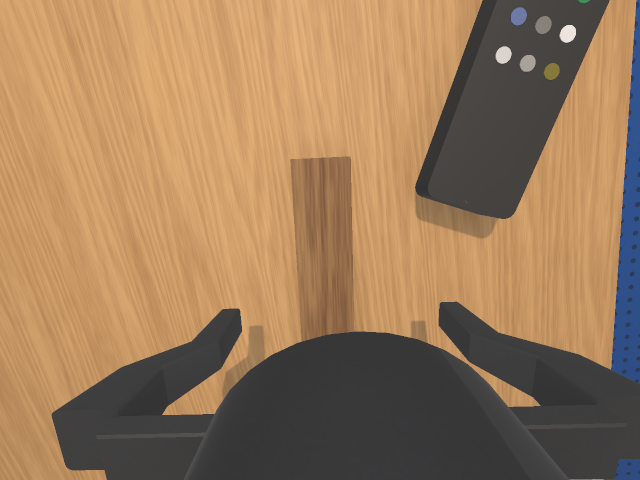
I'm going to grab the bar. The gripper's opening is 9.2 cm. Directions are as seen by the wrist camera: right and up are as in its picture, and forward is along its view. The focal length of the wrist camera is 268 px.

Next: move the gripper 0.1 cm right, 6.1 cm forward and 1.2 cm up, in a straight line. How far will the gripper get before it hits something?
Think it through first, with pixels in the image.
Path of the gripper's tip: (339, 317) to (333, 274)
Height above the table: 4.1 cm to -2.1 cm
After 4.1 cm, a finger hits the table at (411, 273).
Answer: About 4.1 cm
